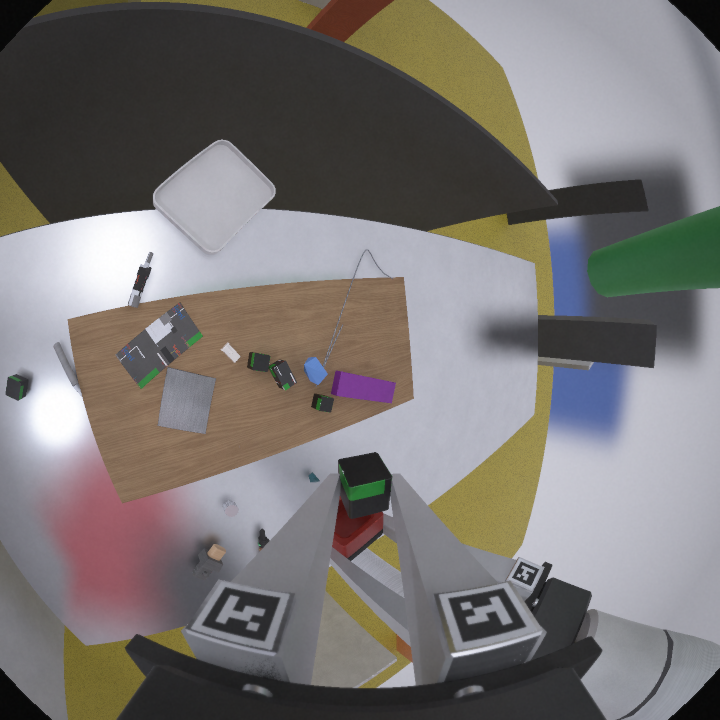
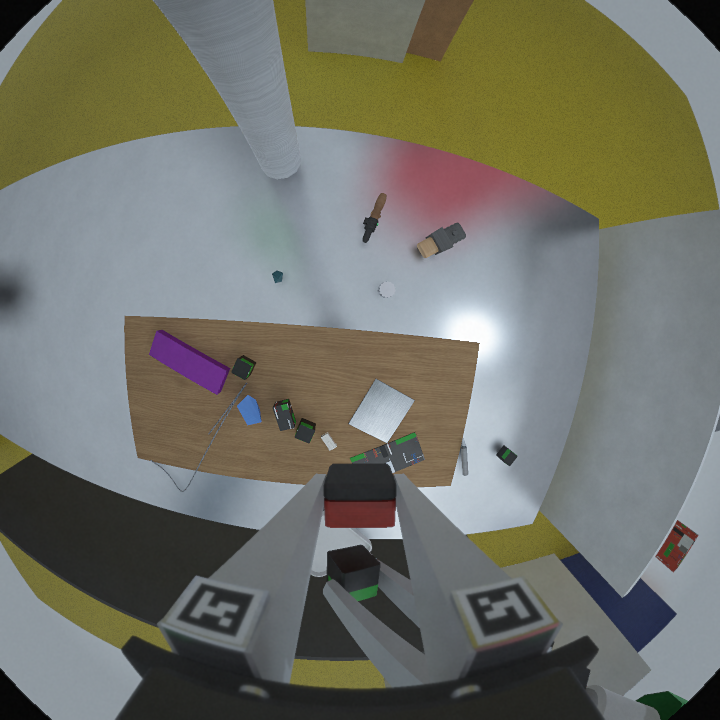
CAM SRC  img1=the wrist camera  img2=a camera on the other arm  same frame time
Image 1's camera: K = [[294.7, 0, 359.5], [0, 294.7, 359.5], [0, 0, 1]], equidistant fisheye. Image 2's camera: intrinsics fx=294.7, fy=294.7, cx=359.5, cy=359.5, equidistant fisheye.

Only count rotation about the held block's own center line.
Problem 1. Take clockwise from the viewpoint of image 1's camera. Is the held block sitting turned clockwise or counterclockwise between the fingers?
Counterclockwise

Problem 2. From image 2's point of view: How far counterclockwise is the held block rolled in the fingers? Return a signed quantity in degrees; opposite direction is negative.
-19.2

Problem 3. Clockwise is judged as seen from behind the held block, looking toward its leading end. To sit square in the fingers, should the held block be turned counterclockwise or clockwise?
Clockwise

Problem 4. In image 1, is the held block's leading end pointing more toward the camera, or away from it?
Away

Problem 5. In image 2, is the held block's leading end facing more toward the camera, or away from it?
Toward

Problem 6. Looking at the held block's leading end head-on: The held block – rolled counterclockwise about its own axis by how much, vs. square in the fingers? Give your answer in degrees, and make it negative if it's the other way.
-19.2
